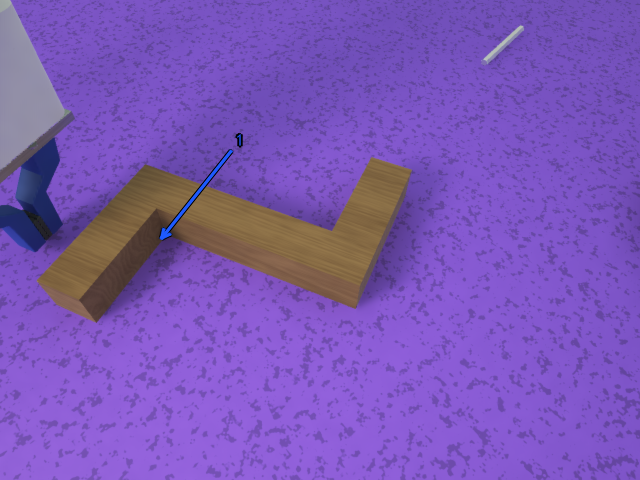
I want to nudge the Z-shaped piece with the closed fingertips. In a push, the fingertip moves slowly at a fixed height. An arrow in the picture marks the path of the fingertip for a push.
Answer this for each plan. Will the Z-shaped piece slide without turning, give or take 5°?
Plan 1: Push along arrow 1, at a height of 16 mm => No
